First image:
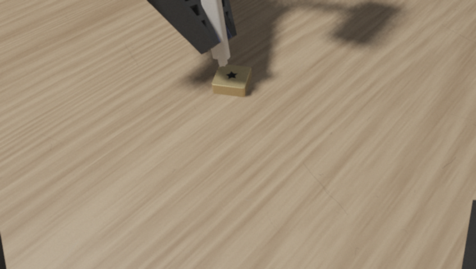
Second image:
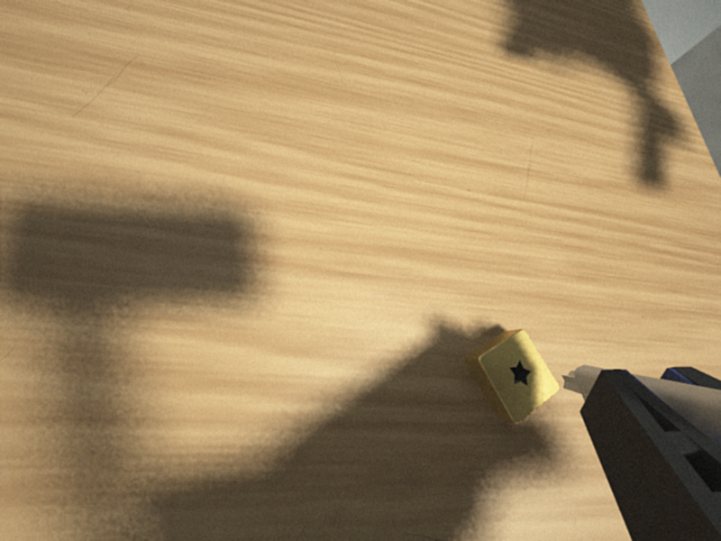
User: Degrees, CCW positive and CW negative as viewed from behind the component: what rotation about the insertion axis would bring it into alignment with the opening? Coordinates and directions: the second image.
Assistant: 8°

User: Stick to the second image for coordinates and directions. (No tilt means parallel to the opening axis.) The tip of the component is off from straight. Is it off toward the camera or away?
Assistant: away

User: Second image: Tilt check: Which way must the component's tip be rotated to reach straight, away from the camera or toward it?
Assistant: The tip must be rotated 2° toward the camera.

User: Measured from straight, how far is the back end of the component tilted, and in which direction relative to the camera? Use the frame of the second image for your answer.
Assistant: 2°, toward the camera

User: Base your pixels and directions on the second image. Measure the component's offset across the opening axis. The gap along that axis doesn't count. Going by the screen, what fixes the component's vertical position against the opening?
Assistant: Bring it higher

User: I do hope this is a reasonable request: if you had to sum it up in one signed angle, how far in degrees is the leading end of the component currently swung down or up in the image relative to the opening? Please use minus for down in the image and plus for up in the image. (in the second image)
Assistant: +9°

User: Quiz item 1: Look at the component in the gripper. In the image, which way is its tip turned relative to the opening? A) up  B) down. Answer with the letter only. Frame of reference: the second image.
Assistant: A

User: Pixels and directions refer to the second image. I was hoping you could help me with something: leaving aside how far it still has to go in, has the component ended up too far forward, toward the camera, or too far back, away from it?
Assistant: back

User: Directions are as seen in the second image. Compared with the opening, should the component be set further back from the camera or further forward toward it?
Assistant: Further forward

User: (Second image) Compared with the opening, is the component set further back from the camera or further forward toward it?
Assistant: Further back
